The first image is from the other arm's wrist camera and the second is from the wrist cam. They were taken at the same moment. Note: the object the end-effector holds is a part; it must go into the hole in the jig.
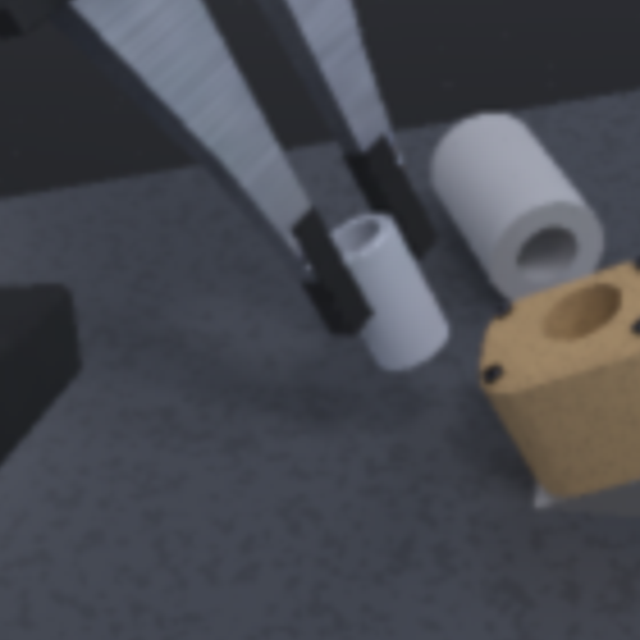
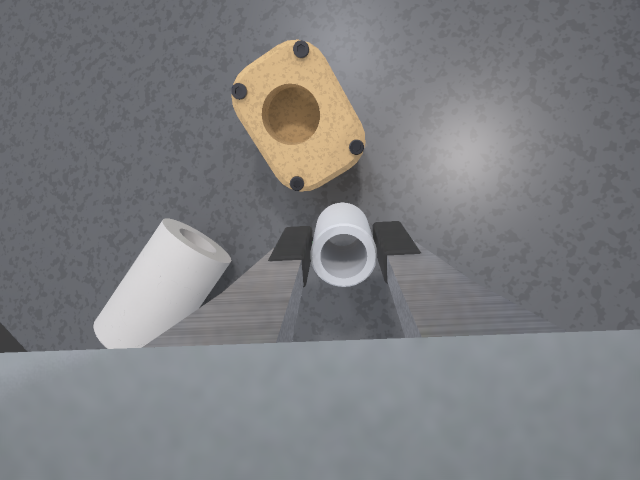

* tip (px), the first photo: (412, 344)
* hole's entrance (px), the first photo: (582, 312)
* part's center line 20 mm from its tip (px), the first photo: (376, 277)
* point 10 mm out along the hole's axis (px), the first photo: (563, 278)
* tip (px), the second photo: (342, 228)
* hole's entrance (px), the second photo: (290, 115)
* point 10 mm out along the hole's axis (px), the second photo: (288, 114)
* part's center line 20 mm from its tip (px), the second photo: (343, 244)
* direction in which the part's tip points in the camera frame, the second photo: [0.04, -0.28, 0.96]
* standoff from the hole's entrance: 3 mm
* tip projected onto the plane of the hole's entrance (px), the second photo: (341, 226)
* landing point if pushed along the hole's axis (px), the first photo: (418, 353)
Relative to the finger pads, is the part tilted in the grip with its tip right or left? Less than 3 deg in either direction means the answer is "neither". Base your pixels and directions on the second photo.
neither
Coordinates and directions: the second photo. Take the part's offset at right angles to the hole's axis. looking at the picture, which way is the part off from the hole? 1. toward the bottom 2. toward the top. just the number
1
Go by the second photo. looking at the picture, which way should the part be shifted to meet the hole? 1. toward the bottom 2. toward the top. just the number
2
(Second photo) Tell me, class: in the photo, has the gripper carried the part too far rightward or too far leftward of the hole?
It has carried it too far rightward.
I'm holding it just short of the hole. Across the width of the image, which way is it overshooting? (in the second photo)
To the right.
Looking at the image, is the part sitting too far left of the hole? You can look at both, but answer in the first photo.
Yes
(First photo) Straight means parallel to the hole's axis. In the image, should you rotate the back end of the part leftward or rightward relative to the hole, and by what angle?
Leftward, 2°
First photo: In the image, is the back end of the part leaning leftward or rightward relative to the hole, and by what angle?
Rightward, 2°
